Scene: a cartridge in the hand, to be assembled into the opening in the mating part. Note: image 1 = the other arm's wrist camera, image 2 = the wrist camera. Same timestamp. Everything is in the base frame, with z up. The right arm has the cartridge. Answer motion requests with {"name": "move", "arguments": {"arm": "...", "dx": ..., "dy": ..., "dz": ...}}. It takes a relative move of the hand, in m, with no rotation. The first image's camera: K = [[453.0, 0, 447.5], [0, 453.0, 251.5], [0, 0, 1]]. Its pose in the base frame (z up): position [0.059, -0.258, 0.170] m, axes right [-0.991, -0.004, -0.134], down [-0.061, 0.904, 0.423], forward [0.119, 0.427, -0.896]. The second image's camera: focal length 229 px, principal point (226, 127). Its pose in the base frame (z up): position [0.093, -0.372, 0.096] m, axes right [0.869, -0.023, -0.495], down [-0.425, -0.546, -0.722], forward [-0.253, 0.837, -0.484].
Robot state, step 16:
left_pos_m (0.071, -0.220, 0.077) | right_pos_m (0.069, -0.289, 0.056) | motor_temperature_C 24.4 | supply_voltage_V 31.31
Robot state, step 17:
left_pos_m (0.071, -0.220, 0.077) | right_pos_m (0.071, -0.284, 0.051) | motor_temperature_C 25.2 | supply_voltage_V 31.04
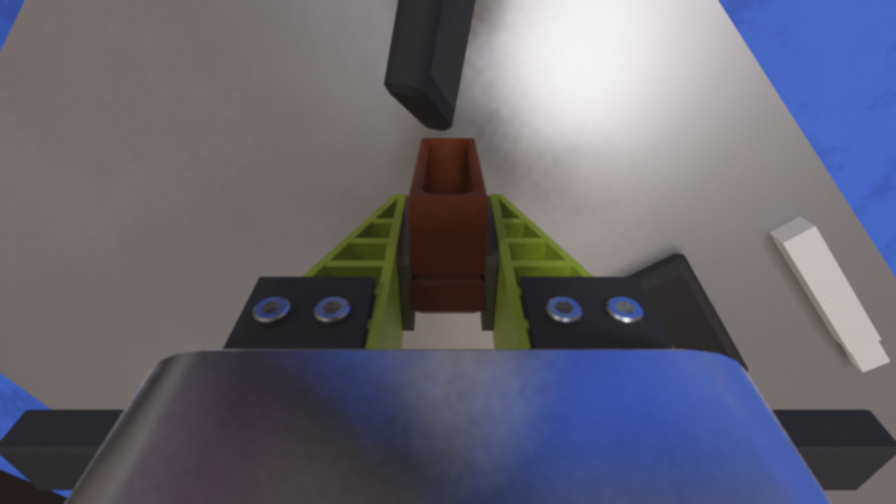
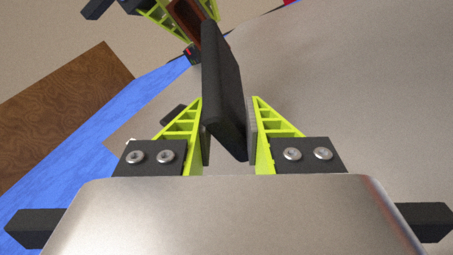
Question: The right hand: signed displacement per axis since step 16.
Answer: (0.002, 0.005, -0.005)
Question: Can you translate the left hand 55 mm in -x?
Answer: {"name": "move", "arguments": {"arm": "left", "dx": -0.055, "dy": 0.000, "dz": 0.000}}
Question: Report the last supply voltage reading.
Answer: 31.04 V
